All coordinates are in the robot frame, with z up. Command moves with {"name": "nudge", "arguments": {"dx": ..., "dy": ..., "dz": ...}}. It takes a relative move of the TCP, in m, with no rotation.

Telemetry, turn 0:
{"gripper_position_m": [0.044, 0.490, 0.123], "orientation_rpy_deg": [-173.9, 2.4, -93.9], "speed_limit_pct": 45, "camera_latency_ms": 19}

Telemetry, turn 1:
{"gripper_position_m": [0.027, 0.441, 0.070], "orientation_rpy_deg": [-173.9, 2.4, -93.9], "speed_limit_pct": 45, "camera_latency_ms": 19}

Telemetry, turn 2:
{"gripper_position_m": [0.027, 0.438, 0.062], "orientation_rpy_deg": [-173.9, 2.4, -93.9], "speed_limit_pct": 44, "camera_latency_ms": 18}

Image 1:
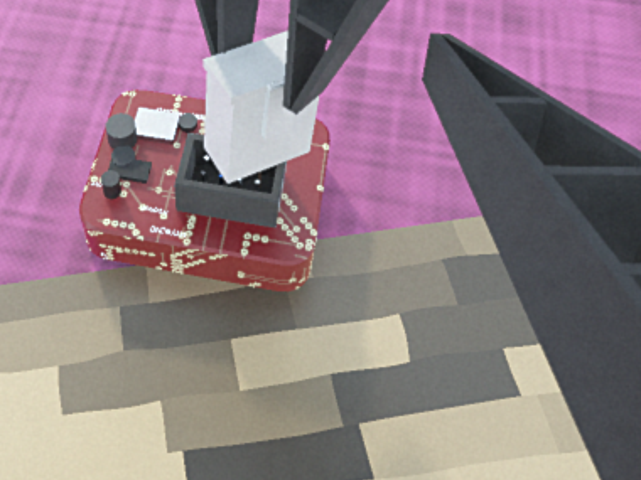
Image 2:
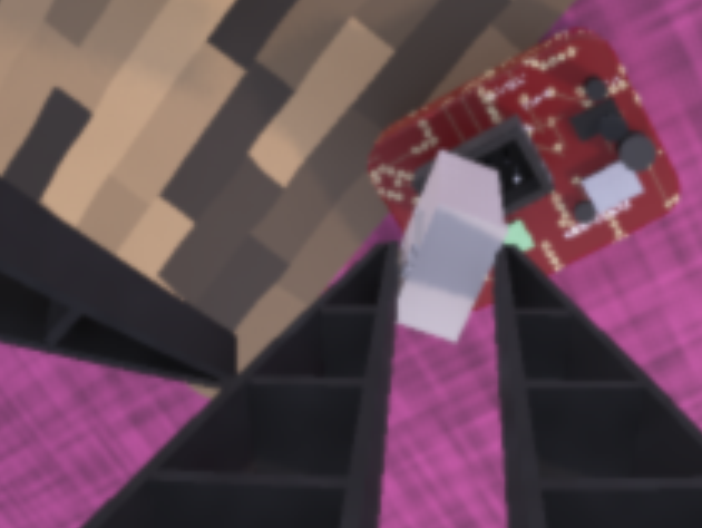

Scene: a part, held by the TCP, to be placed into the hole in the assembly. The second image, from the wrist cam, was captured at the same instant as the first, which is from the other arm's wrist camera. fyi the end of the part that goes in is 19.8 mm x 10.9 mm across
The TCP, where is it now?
[0.027, 0.438, 0.062]
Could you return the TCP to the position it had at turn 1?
{"name": "nudge", "arguments": {"dx": 0.000, "dy": 0.003, "dz": 0.008}}
